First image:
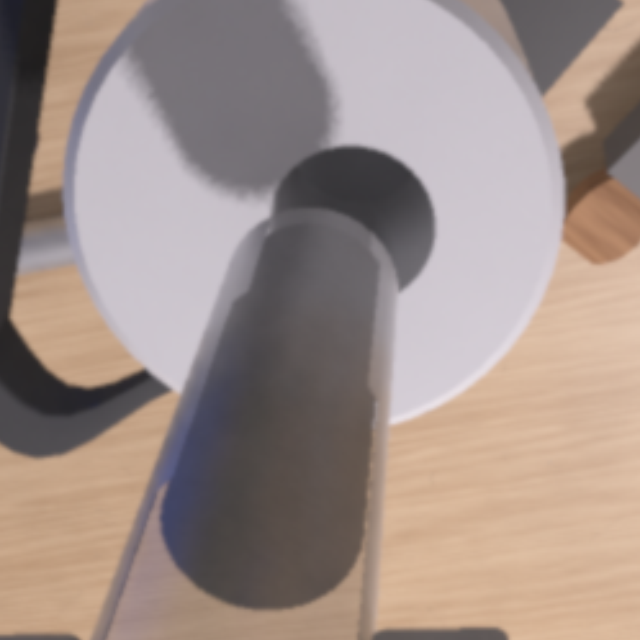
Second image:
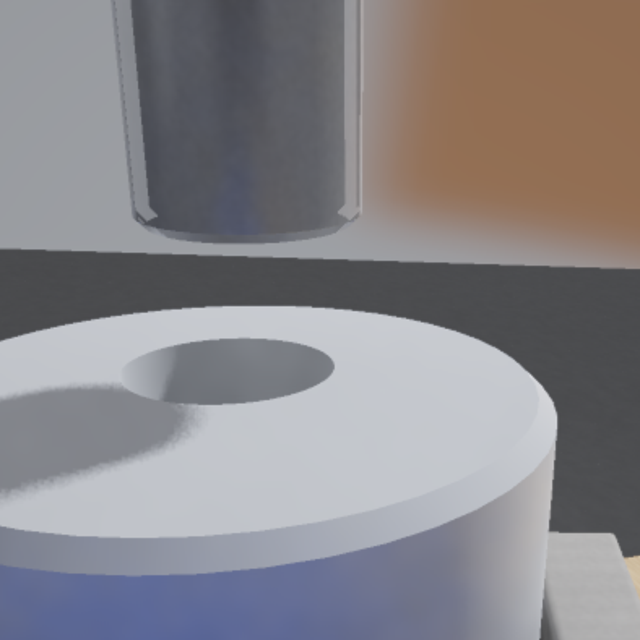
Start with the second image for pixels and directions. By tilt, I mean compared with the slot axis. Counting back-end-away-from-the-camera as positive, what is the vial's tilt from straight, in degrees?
-1.9 degrees

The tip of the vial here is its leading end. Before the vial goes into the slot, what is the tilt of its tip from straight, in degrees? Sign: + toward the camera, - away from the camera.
-1.9°

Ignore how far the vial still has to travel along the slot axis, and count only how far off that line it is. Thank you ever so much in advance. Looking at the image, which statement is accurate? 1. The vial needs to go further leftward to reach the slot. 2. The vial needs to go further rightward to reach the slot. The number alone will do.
1

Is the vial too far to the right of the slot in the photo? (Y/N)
Y

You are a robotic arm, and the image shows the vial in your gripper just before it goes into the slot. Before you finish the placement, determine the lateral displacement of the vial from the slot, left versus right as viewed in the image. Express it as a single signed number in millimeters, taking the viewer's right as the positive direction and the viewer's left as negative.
+2.9 mm

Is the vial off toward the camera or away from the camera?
toward the camera

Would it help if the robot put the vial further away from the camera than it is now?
Yes

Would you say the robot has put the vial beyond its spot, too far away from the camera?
No
